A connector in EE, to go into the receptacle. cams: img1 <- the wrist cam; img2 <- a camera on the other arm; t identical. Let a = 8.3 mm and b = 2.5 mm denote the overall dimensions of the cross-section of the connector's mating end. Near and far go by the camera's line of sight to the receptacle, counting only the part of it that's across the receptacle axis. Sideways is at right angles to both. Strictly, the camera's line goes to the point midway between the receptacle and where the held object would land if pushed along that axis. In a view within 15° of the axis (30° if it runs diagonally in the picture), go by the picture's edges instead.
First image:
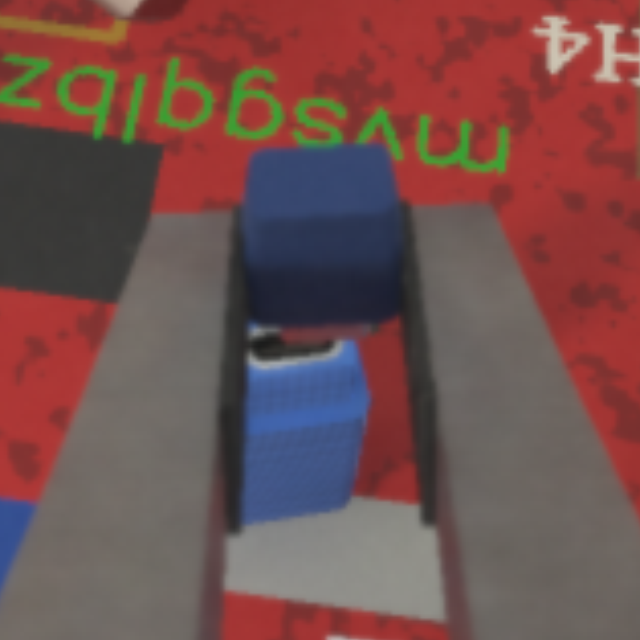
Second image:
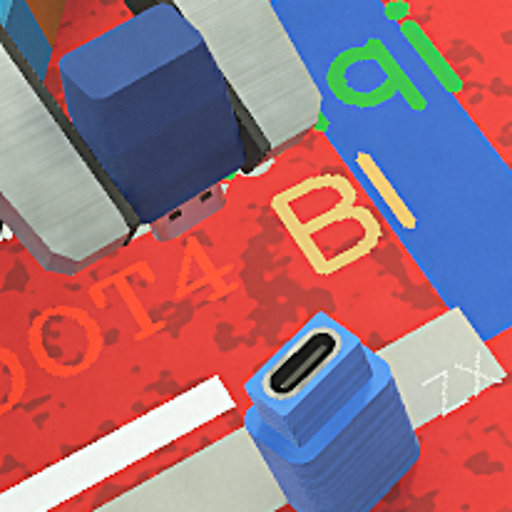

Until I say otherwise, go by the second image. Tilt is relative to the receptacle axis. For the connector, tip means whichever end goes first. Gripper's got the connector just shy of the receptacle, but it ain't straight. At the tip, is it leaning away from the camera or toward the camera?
Toward
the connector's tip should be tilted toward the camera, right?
no
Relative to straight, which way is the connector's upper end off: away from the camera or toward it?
Its upper end is off away from the camera.
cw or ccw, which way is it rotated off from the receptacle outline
cw
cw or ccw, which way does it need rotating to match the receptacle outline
ccw
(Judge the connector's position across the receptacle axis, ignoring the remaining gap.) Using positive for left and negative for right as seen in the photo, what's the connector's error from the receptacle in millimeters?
+3.8 mm
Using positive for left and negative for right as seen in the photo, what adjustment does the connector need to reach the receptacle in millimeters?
-3.8 mm
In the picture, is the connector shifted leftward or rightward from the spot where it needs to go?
It's shifted leftward.
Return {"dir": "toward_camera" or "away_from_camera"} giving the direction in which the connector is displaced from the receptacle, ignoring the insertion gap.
{"dir": "away_from_camera"}
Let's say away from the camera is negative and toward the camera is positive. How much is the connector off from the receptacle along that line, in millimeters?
-9.2 mm
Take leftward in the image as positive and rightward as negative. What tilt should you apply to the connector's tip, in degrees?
-5°
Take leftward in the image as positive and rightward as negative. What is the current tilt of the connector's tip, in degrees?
5°
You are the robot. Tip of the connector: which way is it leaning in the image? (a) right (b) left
b
